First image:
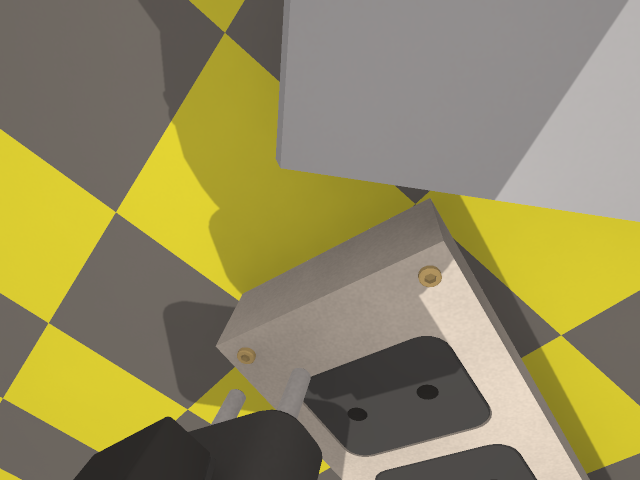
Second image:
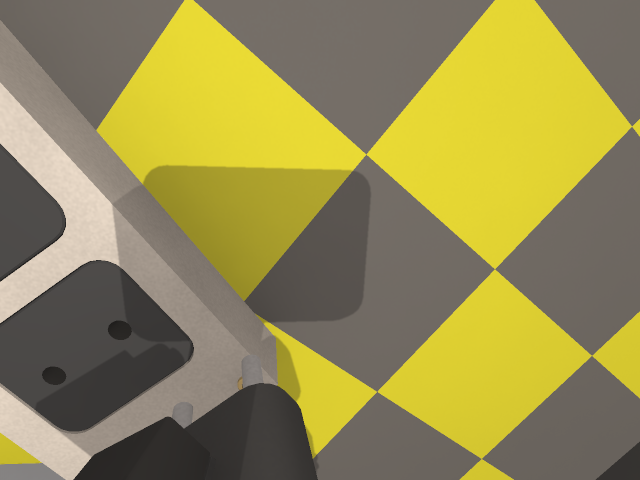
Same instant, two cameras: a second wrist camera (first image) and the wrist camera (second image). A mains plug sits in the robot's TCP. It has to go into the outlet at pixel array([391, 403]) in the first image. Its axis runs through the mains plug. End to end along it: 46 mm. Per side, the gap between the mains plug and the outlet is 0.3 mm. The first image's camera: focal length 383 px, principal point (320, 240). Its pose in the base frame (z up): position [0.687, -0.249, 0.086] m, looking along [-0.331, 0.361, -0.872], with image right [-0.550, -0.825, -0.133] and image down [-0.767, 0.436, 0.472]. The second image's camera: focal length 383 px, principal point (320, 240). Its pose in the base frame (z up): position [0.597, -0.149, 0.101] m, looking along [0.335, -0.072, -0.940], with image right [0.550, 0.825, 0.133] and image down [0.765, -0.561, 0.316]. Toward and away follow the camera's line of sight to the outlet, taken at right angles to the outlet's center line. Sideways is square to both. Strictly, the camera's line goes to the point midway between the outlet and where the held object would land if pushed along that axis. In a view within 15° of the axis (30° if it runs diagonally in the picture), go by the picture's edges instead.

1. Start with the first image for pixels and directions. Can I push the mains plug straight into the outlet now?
Not yet. Tilt the mains plug's tail end 6 degrees right and 2 degrees to the far side, pivoting on its leading end. Shift the mains plug 29 mm right and 6 mm to the far side. Then guide it straight in.
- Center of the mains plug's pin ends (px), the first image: (268, 384)
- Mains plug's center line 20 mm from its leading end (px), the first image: (231, 466)
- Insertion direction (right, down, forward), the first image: [0.13, -0.47, 0.87]
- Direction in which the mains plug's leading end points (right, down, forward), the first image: [0.23, -0.42, 0.88]
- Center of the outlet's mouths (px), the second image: (86, 353)
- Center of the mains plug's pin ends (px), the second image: (217, 384)
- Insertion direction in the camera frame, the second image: [-0.13, -0.32, 0.94]
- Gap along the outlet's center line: 5 mm
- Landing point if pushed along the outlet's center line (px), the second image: (219, 371)
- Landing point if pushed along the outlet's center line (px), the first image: (273, 368)
